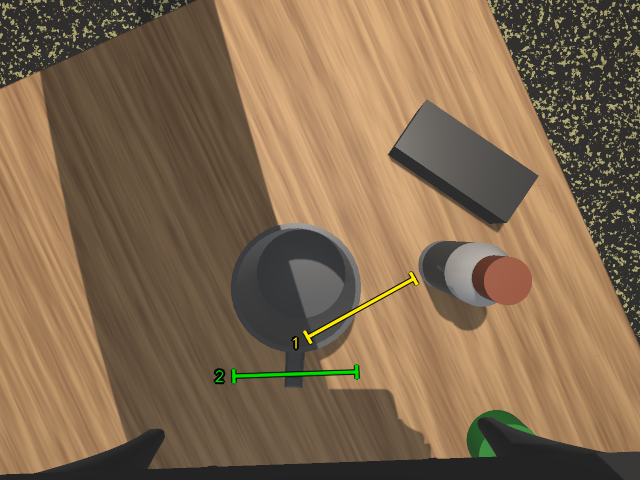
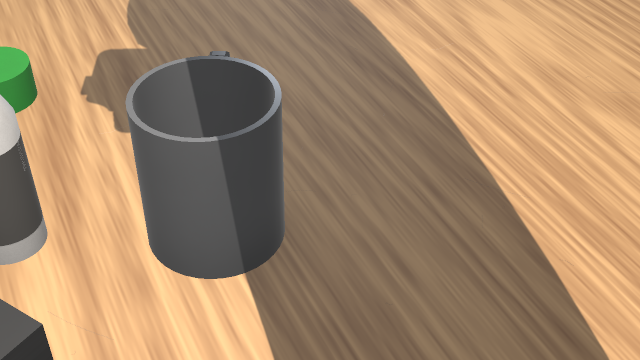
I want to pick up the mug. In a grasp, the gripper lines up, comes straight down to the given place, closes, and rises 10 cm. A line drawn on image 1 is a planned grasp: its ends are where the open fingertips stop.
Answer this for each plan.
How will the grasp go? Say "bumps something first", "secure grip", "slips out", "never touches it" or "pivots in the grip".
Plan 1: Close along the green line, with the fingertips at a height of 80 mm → secure grip
